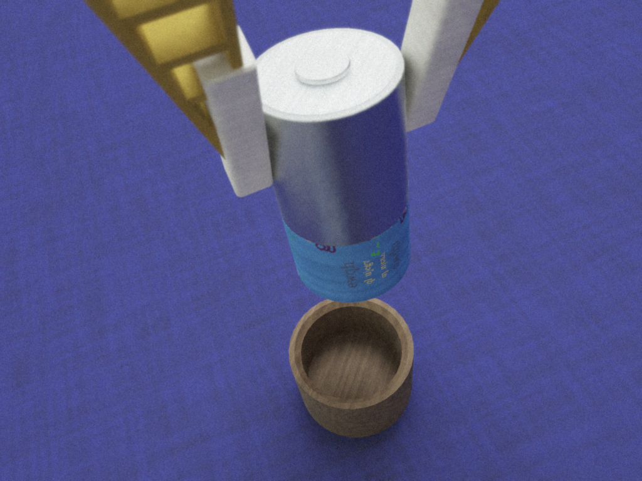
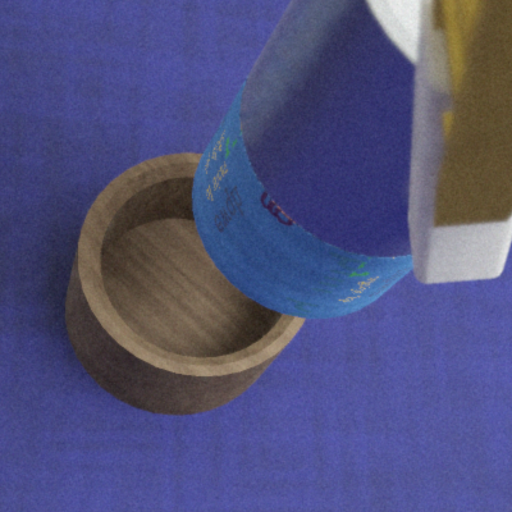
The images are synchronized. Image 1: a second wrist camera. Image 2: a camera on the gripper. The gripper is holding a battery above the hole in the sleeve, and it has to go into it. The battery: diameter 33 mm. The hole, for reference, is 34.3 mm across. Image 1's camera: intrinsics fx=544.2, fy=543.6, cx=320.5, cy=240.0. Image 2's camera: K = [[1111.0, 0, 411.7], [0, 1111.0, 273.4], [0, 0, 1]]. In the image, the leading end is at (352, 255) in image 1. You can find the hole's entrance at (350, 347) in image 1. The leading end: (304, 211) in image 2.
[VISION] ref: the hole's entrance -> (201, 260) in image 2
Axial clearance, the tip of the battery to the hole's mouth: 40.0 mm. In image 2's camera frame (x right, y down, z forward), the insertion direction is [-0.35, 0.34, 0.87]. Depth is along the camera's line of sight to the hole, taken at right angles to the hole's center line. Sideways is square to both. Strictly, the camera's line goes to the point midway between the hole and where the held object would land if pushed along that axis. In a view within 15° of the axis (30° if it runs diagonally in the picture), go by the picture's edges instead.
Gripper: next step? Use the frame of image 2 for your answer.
Tilt the battery's tail end 3.2° left and 2.1° to the near side, pivoting on its leading end. Move the battery 10 mm left and 2 mm to the far side. Then push it straight in.
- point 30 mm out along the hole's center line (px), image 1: (343, 302)
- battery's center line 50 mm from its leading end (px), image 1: (329, 113)
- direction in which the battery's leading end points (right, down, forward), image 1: [0.14, 0.64, 0.75]
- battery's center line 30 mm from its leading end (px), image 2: (384, 115)
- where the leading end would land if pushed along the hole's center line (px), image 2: (244, 300)
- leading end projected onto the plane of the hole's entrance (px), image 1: (360, 321)
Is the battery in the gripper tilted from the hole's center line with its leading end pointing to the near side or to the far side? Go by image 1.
near side
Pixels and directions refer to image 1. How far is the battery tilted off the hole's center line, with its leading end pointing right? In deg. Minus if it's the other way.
+1.4
